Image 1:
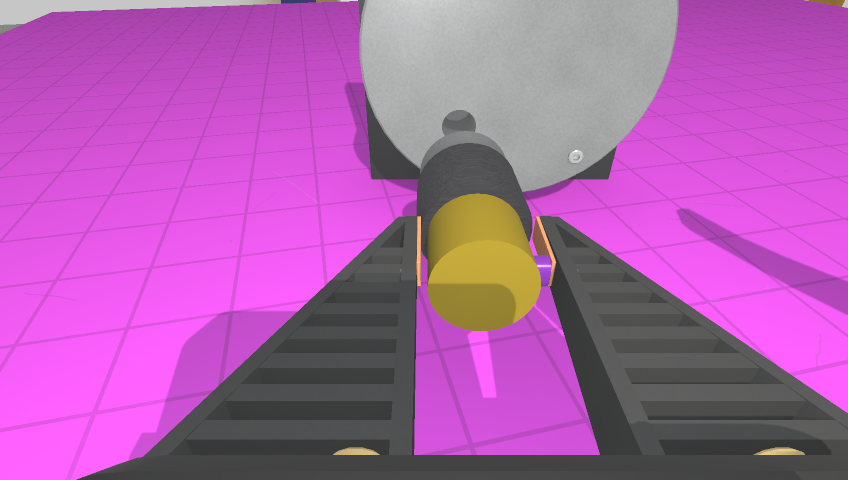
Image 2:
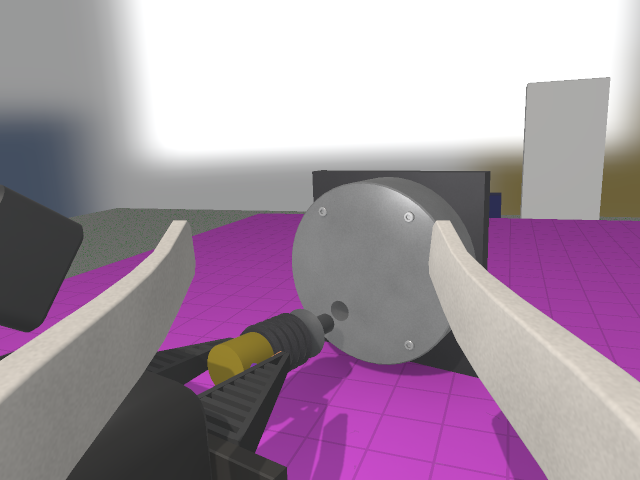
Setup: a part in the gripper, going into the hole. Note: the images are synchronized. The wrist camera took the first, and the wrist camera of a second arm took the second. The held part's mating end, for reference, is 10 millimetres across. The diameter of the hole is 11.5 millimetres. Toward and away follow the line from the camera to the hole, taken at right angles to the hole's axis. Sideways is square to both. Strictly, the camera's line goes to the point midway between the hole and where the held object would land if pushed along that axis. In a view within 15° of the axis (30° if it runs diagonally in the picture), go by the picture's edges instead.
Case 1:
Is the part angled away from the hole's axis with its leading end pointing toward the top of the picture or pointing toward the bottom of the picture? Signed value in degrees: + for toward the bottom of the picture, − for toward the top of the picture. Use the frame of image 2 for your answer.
4
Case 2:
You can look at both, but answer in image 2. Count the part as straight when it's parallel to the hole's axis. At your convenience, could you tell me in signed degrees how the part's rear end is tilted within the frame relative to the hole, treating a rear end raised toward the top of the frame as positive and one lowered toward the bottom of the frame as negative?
+4°
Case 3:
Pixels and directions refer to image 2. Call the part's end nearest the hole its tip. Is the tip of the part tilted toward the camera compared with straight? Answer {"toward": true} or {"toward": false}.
{"toward": false}
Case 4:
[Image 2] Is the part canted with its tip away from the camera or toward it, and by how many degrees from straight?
Tip away from the camera, 2°
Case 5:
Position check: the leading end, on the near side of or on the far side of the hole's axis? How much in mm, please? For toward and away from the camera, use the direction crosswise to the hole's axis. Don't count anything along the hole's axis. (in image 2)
Far side, 2 mm
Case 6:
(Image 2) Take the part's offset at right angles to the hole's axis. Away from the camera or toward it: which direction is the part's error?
Away from the camera.
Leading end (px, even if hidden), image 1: (459, 149)
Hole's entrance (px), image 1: (458, 126)
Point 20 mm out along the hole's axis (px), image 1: (463, 151)
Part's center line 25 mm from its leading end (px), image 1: (465, 181)
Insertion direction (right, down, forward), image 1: [0.00, -0.58, 0.82]
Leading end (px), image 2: (326, 322)
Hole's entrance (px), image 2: (339, 310)
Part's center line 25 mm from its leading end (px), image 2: (297, 336)
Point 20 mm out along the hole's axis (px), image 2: (318, 323)
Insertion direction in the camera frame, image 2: [0.56, -0.19, 0.80]
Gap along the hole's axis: 12 mm
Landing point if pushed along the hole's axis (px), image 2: (339, 315)
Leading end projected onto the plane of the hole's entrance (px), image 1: (457, 133)
